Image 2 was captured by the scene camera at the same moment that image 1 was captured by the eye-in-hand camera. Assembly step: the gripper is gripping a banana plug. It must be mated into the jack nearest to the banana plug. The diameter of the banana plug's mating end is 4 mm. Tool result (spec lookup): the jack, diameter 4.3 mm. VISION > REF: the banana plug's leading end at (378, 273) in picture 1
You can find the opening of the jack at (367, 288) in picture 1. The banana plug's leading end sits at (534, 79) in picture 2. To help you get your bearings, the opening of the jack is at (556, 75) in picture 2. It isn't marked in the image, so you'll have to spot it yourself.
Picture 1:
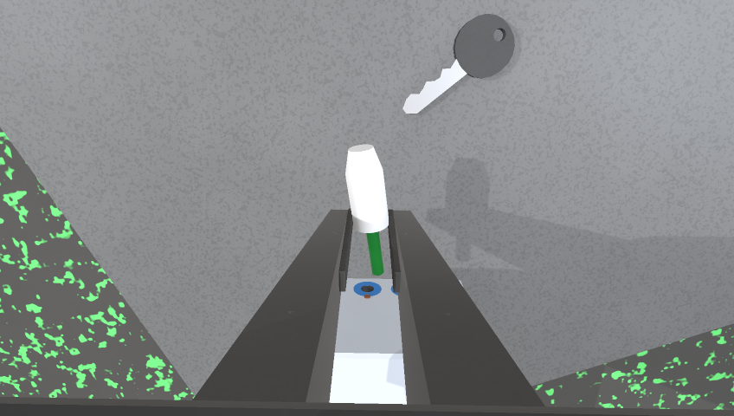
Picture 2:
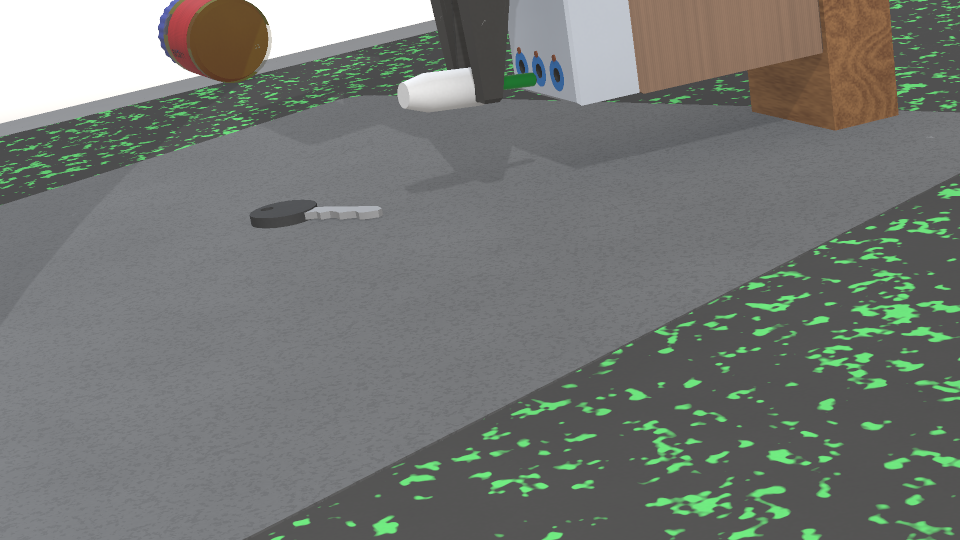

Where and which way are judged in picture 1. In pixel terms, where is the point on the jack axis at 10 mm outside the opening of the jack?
(367, 261)

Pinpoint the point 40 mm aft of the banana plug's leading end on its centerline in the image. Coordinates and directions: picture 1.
(361, 155)

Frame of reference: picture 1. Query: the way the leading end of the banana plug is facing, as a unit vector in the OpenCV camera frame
[0.13, 0.90, 0.42]

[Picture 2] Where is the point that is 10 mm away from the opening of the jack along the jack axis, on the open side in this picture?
(524, 82)

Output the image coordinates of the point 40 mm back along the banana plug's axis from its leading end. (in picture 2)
(410, 94)

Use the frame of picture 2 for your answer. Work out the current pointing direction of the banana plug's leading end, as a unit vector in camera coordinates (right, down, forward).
[0.86, -0.16, 0.48]

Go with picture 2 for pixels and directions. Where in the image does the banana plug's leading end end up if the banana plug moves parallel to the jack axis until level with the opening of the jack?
(551, 75)

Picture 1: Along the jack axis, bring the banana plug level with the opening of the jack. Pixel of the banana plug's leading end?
(377, 288)

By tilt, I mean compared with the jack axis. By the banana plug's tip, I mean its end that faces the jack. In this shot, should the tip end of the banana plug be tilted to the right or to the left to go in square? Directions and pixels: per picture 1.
It should be tilted to the left.

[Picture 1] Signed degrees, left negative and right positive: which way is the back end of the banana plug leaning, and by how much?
-8°

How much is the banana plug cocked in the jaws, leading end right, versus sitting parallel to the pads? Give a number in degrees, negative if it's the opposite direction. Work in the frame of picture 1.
8

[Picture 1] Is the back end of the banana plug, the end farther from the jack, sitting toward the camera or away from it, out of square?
Toward the camera

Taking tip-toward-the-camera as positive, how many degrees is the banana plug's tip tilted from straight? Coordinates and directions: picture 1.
-6 degrees

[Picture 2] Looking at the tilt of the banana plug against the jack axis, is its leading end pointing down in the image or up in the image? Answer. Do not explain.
Down

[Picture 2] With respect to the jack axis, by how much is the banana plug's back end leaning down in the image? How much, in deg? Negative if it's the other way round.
-4
